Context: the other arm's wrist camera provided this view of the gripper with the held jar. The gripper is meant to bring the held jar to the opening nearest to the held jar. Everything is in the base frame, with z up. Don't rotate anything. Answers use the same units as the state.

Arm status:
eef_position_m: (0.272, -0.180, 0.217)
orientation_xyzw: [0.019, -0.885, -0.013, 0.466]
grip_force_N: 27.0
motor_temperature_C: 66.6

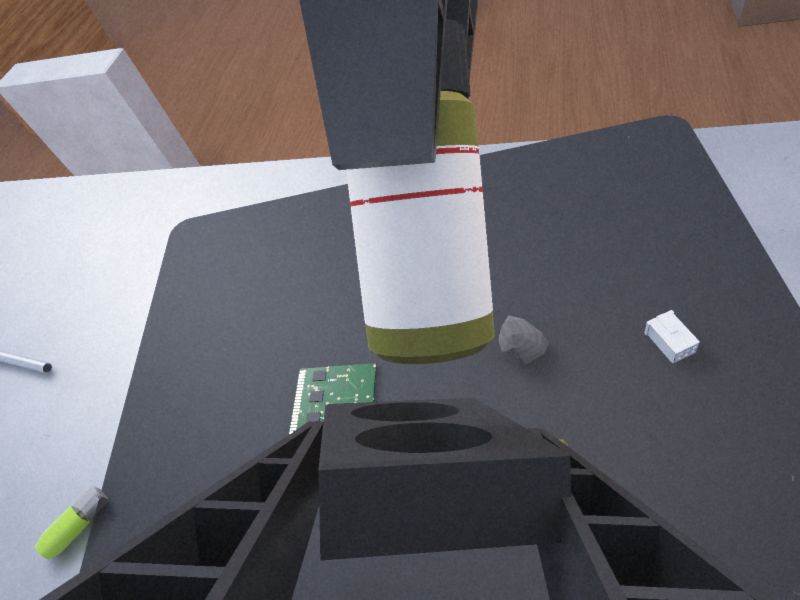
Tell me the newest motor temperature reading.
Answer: 66.6 C
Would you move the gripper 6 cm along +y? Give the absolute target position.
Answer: (0.272, -0.120, 0.217)
